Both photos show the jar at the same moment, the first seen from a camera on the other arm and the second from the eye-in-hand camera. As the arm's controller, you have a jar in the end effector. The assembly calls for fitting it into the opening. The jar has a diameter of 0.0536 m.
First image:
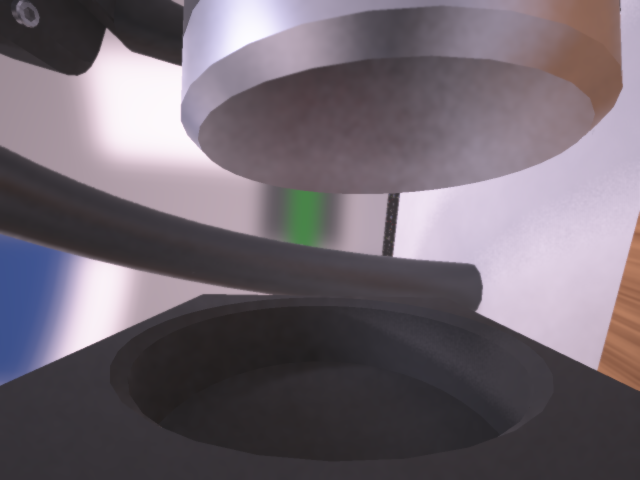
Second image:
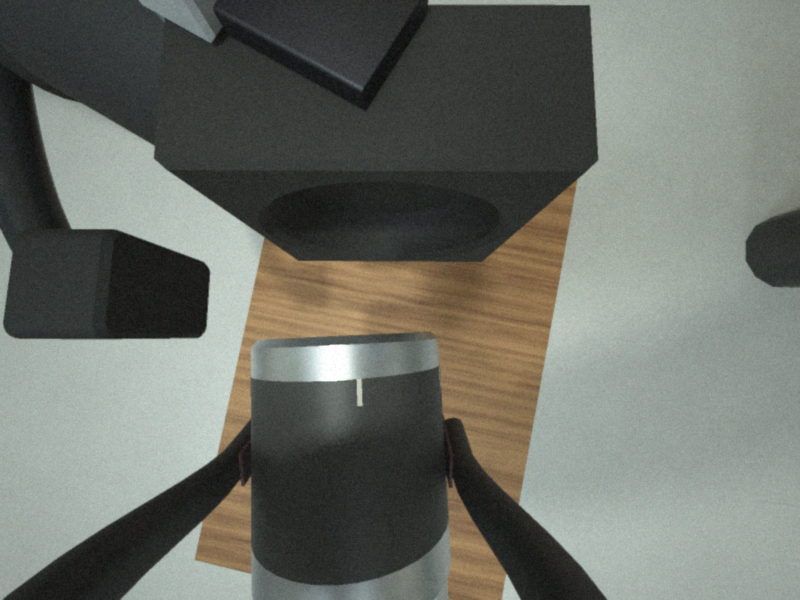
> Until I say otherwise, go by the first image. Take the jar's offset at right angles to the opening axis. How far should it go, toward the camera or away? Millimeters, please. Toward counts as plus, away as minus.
-10.6 mm
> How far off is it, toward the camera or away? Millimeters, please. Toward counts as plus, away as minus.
+10.6 mm
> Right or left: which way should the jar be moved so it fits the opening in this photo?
left
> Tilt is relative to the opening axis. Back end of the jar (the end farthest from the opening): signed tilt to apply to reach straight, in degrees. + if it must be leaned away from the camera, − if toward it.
-3.0°
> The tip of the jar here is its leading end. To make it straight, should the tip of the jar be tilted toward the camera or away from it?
The tip should be tilted 3.0° away from the camera.
